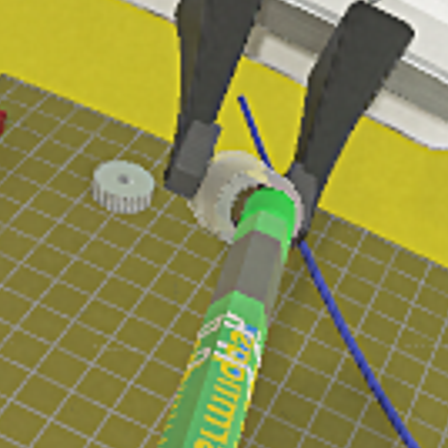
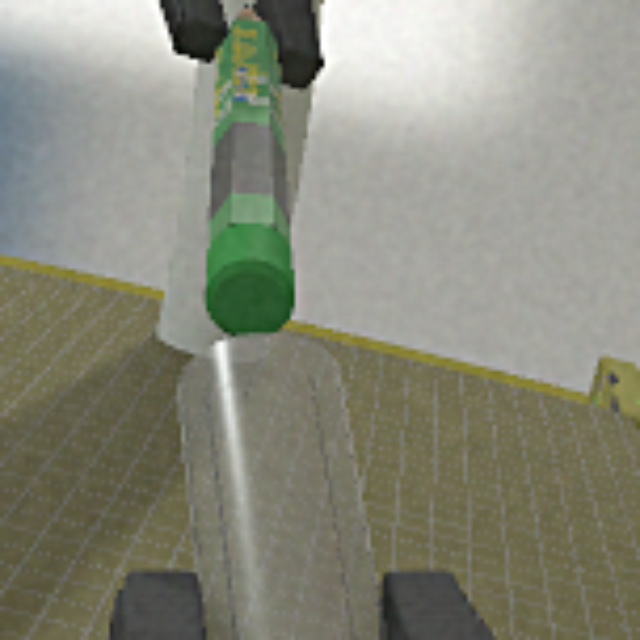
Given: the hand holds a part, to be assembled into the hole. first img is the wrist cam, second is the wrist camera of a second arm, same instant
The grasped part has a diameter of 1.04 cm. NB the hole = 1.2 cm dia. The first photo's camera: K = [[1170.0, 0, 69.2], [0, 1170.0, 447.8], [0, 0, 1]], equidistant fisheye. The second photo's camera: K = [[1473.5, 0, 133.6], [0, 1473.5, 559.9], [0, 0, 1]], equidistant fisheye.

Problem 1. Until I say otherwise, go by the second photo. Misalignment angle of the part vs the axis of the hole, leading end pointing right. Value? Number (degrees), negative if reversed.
-4
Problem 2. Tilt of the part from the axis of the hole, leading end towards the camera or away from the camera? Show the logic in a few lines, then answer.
Leading end at (250, 303)
50 mm back along its center line: (248, 144)
If it were straight, that would be at (206, 31)
The difference has a component of 100.0 px away from the camera
At about 5.29 px/mm, that's 100.0 / 5.29 = 18.9 mm
Its rear end leans asin(18.9 / 50) = 22° that way, so its leading end points towards the camera
Final answer: Towards
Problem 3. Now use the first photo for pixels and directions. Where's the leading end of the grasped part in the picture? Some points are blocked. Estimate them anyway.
(271, 210)
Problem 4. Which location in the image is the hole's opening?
(259, 213)
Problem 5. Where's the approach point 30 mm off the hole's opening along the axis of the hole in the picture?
(285, 231)
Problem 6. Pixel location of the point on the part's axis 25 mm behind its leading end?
(255, 262)
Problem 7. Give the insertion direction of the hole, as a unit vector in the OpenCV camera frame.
[0.00, -0.31, 0.95]
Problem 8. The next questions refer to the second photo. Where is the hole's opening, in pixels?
(258, 384)
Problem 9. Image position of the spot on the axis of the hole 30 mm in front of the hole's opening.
(229, 194)
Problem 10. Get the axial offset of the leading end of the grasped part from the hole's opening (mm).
10.4
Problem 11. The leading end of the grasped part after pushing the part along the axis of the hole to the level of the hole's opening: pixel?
(260, 374)
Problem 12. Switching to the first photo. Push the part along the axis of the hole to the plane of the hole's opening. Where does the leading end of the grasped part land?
(262, 205)
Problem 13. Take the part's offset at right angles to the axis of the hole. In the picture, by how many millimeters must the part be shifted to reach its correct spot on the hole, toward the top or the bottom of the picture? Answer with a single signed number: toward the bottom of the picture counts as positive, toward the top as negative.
+1.6 mm
